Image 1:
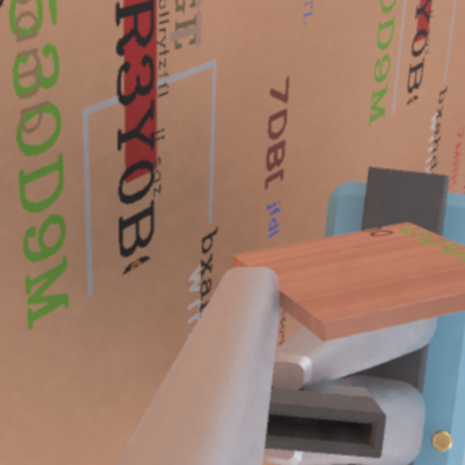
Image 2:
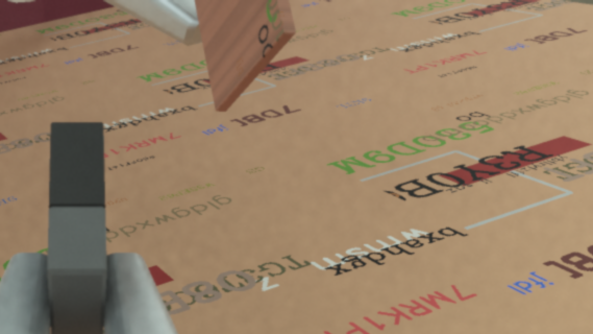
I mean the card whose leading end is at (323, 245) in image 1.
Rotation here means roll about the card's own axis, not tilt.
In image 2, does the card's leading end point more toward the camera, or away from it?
toward
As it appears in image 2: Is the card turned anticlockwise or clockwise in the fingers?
clockwise
